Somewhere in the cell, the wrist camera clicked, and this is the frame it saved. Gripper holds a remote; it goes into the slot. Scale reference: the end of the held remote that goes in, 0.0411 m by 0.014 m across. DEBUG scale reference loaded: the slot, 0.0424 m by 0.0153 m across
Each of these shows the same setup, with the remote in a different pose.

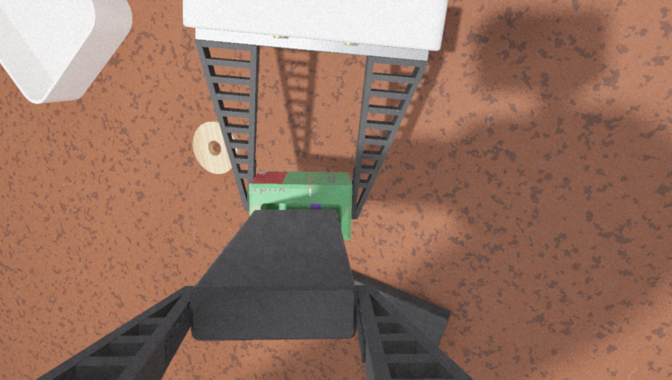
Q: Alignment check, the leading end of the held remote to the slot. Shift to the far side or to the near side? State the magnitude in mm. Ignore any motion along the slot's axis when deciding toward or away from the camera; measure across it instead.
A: Far side, 0.7 mm
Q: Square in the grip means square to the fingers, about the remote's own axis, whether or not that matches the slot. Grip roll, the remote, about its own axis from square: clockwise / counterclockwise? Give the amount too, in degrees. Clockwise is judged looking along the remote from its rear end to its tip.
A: 0°
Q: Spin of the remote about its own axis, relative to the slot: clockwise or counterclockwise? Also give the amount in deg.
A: Counterclockwise, 1°
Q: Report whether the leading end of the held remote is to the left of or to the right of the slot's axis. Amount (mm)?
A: Left, 2.5 mm
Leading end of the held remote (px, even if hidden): (295, 223)

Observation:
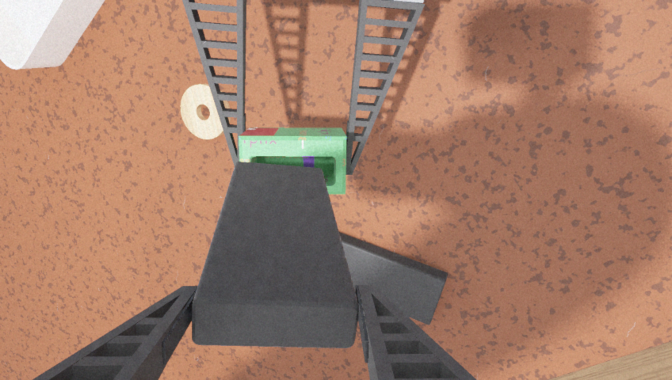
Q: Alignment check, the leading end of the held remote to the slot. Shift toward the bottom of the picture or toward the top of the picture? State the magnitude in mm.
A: Up, 1.0 mm
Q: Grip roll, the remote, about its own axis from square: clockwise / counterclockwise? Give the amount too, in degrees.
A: Clockwise, 6°
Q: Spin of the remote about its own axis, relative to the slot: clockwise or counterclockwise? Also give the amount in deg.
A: Clockwise, 6°
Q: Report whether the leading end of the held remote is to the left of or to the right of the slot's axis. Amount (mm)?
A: Left, 6.8 mm
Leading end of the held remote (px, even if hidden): (278, 178)

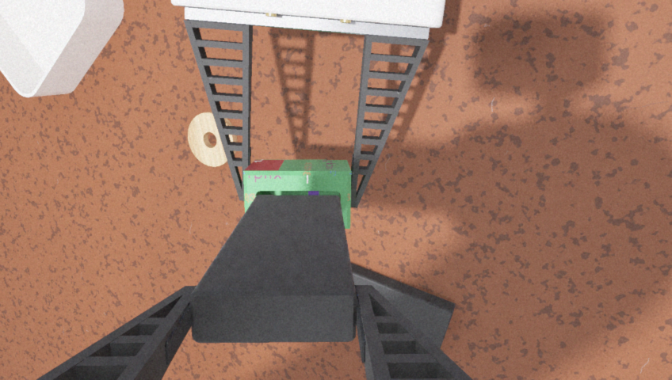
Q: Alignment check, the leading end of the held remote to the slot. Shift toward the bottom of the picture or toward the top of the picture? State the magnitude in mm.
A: 0.0 mm
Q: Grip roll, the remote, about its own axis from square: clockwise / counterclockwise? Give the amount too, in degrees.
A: 0°
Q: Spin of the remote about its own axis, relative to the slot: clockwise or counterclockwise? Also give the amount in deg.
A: 0°
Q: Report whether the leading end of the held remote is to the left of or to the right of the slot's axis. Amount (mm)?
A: 0.0 mm
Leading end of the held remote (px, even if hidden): (297, 208)

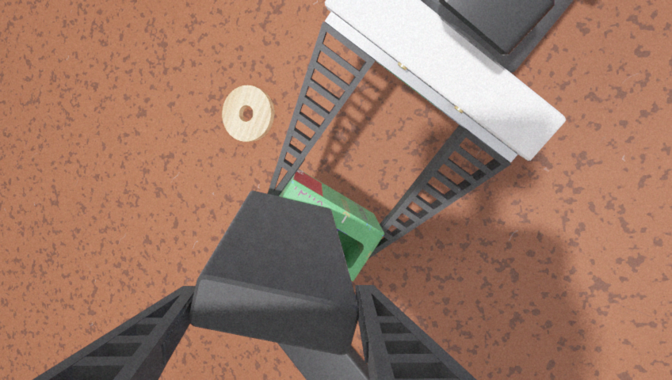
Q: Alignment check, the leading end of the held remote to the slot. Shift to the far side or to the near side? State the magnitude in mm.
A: Far side, 11.9 mm
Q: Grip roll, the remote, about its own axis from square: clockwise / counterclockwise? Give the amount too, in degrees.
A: Clockwise, 14°
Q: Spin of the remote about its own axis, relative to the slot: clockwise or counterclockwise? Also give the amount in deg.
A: Counterclockwise, 17°
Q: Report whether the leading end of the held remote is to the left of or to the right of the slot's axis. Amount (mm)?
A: Left, 17.2 mm
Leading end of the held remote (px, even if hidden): (288, 212)

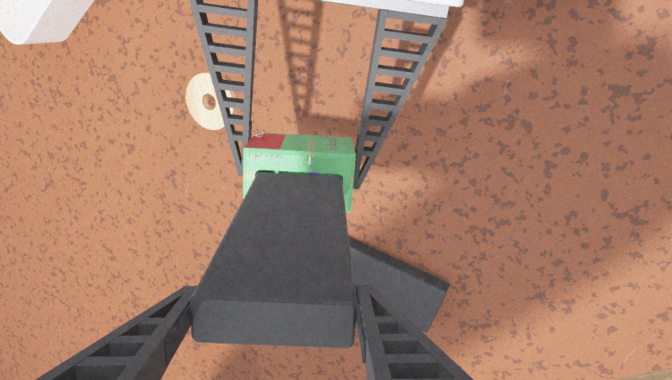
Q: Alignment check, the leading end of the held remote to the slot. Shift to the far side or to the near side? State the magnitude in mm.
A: 0.0 mm
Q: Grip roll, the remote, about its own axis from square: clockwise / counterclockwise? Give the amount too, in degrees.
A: Clockwise, 3°
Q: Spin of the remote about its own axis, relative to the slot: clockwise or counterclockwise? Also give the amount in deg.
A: 0°
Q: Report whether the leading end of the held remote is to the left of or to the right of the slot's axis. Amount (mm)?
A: 0.0 mm
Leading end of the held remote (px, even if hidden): (298, 187)

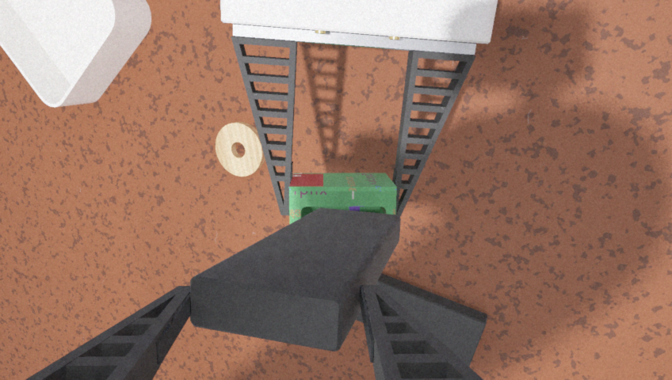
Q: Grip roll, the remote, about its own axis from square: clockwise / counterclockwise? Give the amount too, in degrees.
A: Clockwise, 2°
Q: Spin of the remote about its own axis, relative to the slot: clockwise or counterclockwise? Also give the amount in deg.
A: Clockwise, 2°
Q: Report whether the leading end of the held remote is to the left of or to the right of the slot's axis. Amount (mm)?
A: Right, 6.5 mm
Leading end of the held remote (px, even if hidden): (357, 225)

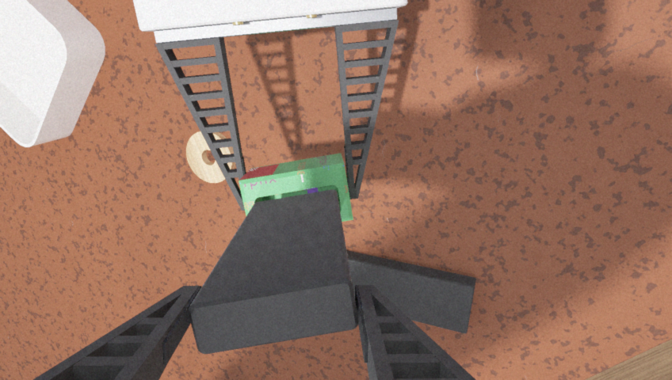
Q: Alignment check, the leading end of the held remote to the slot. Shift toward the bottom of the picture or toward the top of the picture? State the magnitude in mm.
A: 0.0 mm
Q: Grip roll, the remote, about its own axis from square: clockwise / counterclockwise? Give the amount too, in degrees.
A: Counterclockwise, 10°
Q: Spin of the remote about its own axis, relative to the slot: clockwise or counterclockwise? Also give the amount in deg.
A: 0°
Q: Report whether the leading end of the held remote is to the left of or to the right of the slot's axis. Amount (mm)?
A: Left, 0.1 mm
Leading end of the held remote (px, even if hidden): (297, 209)

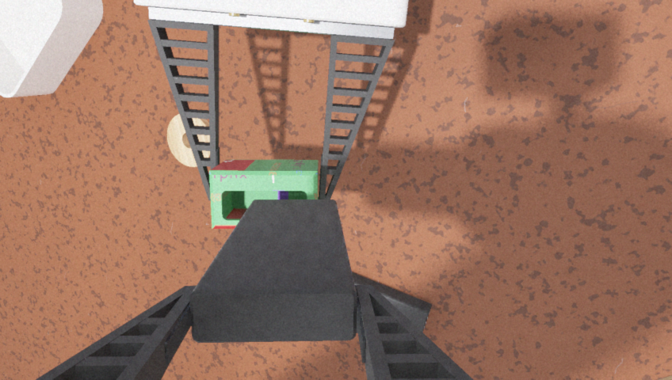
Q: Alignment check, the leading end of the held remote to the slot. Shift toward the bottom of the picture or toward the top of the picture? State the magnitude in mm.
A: Up, 2.4 mm
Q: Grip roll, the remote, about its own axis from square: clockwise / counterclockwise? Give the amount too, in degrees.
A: 0°
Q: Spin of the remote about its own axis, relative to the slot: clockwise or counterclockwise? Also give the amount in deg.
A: 0°
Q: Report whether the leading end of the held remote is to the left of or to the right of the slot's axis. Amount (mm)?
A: Right, 15.2 mm
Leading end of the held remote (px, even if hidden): (294, 213)
